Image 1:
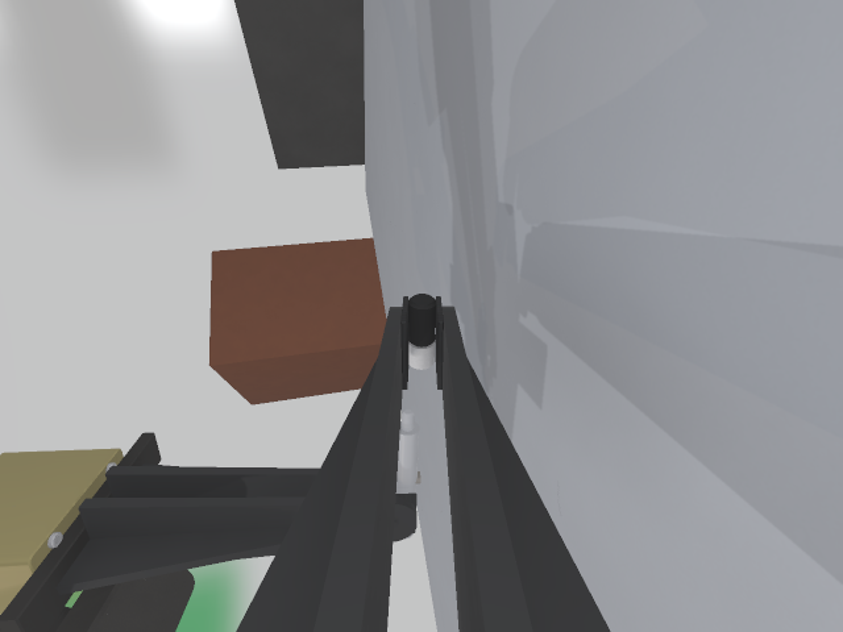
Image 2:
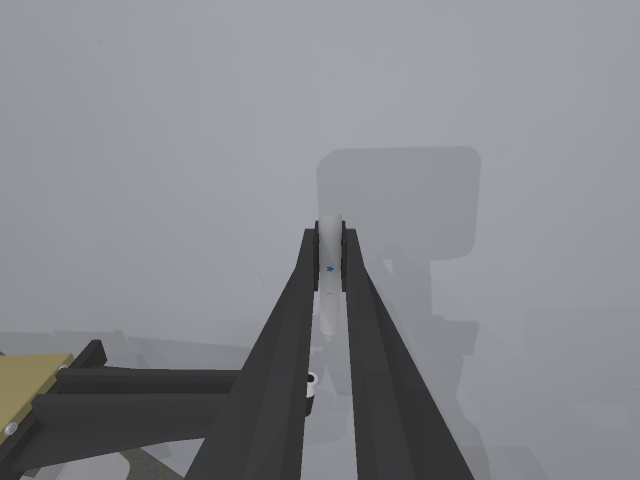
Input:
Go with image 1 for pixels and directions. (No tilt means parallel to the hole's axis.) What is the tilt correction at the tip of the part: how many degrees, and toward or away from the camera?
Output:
10° toward the camera
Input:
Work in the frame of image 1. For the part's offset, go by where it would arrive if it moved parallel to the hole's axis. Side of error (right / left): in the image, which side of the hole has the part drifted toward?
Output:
Left
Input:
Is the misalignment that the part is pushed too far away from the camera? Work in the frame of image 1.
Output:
Yes
